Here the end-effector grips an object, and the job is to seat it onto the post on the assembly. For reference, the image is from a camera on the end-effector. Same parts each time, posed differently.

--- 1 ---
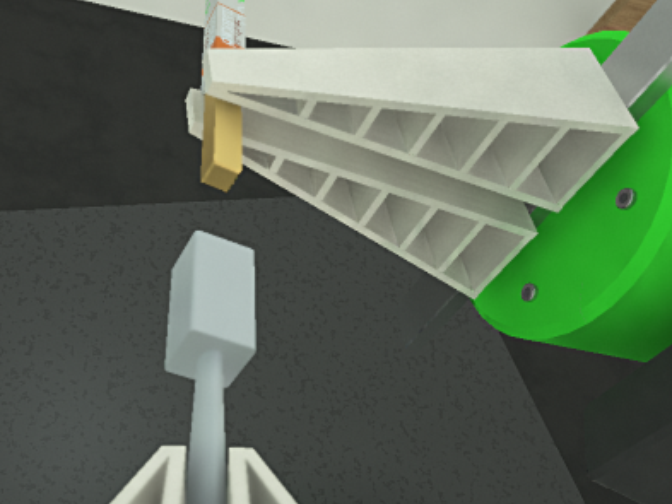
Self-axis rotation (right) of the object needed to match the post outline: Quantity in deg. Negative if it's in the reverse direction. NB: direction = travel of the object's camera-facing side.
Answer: +1

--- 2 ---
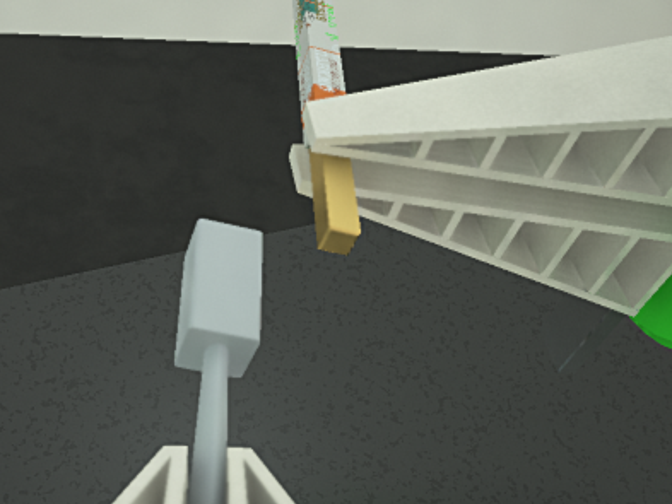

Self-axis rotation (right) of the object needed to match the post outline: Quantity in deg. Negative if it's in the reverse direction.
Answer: +1

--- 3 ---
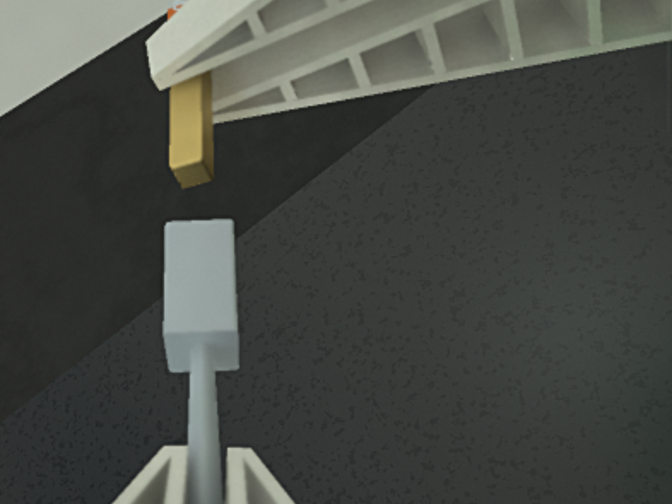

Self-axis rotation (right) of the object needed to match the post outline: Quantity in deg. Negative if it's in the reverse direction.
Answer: -18

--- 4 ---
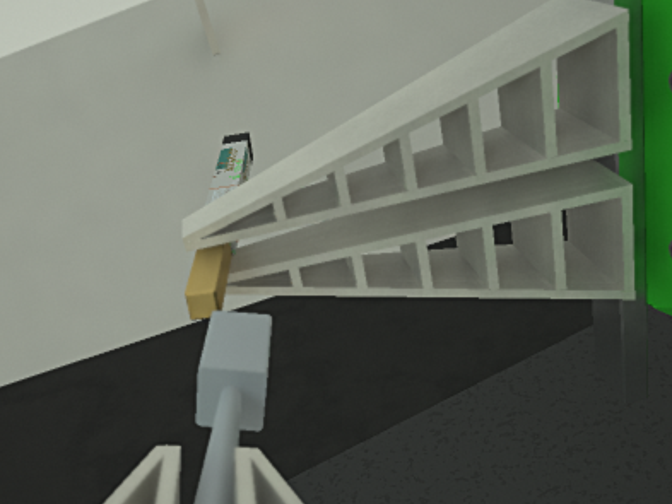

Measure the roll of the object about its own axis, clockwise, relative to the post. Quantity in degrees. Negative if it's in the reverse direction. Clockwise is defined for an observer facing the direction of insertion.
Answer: +13

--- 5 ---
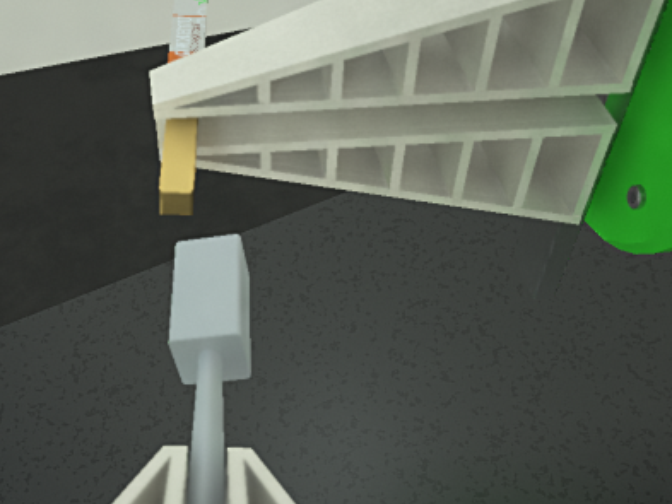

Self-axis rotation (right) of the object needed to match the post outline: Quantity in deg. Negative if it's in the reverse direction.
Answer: +12

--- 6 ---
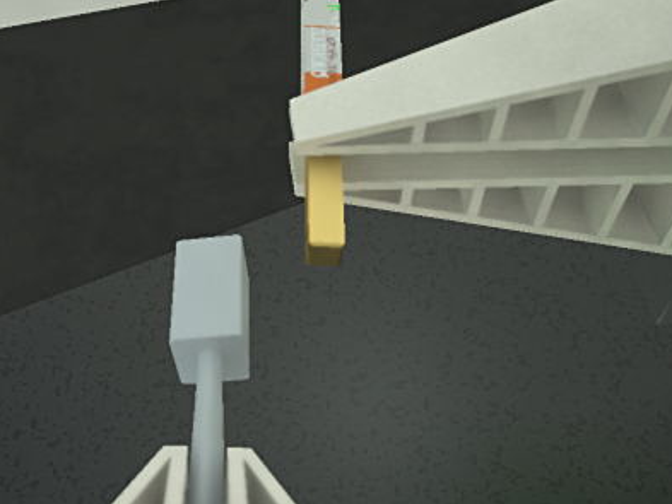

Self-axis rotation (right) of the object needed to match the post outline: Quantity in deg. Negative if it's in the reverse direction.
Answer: +10

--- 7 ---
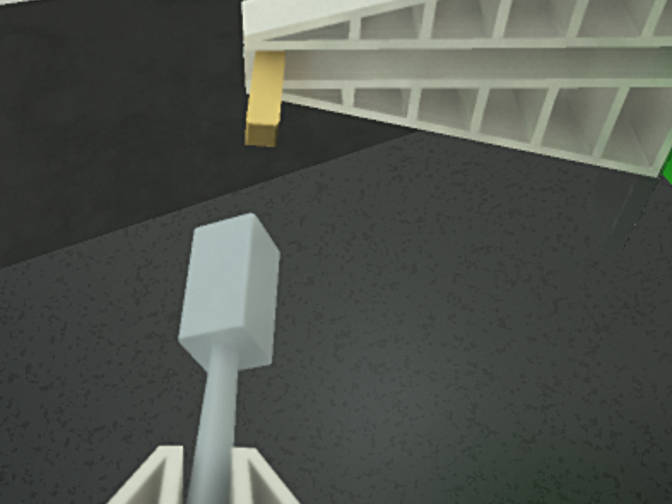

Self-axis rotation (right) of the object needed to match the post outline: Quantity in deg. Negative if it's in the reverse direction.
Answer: +28

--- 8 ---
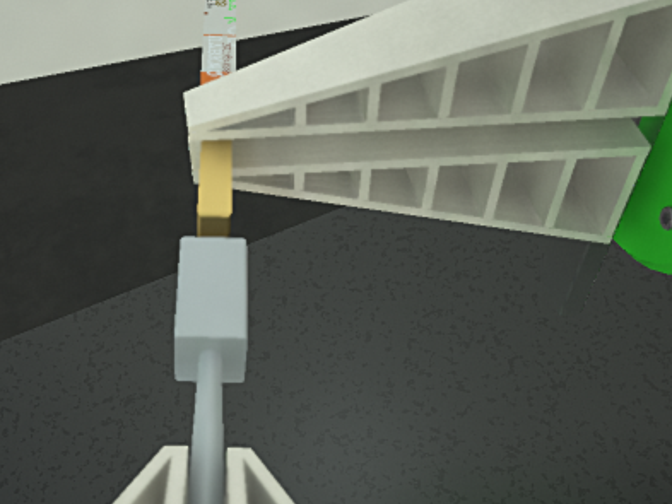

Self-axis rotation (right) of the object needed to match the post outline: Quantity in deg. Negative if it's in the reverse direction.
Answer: 0
